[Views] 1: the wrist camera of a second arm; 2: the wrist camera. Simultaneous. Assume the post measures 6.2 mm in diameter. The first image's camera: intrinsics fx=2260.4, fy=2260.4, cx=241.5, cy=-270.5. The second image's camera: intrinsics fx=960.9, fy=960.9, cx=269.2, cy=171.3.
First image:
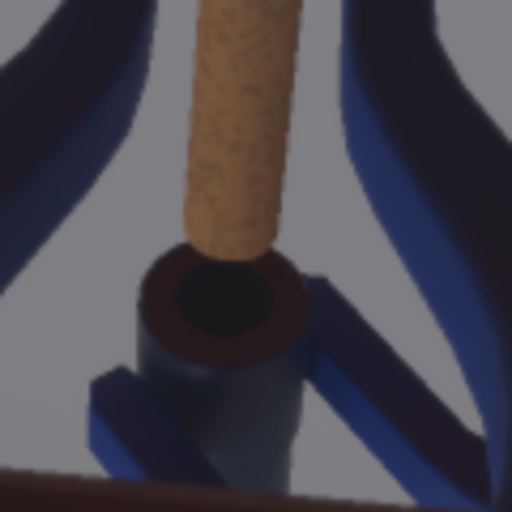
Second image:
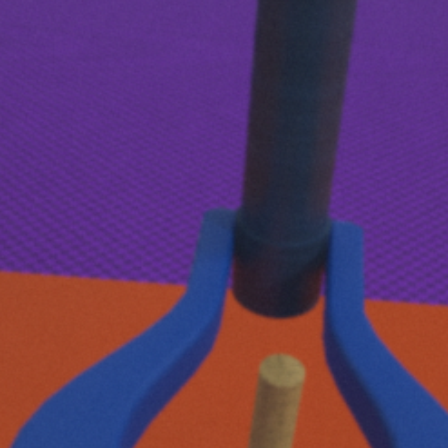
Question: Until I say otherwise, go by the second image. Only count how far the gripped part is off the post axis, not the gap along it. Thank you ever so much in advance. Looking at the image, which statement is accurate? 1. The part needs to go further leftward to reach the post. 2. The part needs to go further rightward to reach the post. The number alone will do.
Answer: 2
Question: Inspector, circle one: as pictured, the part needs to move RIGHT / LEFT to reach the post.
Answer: Right
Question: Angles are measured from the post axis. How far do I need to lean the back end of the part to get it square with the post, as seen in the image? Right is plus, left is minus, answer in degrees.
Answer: 2°
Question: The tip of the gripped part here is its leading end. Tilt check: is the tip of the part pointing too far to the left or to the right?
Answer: right
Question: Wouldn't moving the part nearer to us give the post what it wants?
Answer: Yes
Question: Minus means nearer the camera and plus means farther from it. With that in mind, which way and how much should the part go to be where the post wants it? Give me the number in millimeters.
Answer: -2.8 mm
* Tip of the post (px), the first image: (230, 224)
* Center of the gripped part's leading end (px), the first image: (224, 297)
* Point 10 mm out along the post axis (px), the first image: (221, 330)
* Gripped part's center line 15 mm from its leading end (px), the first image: (217, 437)
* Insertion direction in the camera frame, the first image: [0.07, -0.83, -0.56]
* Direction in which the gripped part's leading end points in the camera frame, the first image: [0.04, -0.81, -0.58]
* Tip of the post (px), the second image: (282, 370)
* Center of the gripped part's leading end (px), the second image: (275, 290)
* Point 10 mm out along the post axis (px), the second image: (291, 313)
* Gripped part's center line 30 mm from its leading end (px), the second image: (297, 86)
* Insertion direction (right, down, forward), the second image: [-0.11, 0.84, 0.53]
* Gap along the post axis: 11.0 mm
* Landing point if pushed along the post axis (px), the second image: (266, 352)
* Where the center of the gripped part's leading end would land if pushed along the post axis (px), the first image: (234, 182)
